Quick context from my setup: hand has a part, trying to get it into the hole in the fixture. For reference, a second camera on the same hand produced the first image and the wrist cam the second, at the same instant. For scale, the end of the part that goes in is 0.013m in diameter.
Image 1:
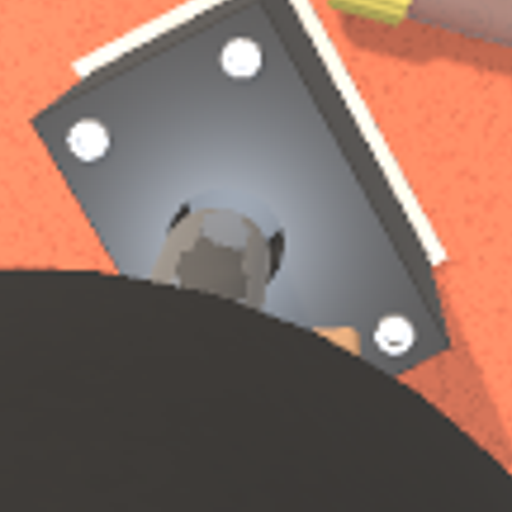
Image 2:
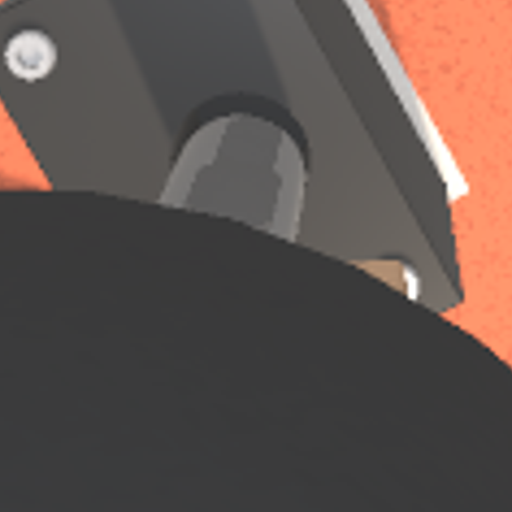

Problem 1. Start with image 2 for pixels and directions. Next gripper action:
It's lined up and straight, so guide it straight in.
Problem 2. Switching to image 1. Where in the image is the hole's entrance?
(225, 245)
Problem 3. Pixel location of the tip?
(216, 257)
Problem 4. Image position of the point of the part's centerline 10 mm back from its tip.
(209, 283)
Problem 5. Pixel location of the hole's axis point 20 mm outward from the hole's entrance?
(209, 297)
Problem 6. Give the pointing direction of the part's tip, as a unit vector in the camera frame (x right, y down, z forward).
[-0.07, -0.12, 0.99]
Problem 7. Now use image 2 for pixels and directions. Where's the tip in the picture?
(241, 174)
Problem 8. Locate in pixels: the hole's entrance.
(240, 160)
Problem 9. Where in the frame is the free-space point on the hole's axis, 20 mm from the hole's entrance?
(221, 222)
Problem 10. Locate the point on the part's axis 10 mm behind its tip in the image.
(231, 205)
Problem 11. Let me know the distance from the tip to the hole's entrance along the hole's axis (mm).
5.1
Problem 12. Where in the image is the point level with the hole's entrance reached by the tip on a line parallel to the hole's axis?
(246, 160)
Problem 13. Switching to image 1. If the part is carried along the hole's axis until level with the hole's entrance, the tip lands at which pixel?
(220, 245)
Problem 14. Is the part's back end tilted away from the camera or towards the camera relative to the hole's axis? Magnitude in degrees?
0 degrees
